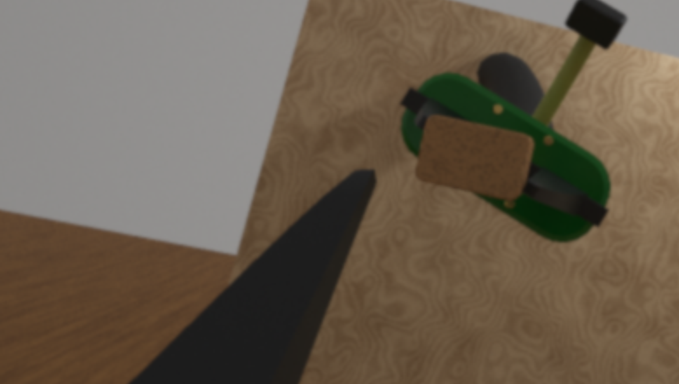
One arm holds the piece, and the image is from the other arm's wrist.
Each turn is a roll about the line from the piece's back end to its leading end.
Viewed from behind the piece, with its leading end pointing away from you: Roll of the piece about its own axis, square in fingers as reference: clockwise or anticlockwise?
Clockwise
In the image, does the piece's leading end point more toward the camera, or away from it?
Toward
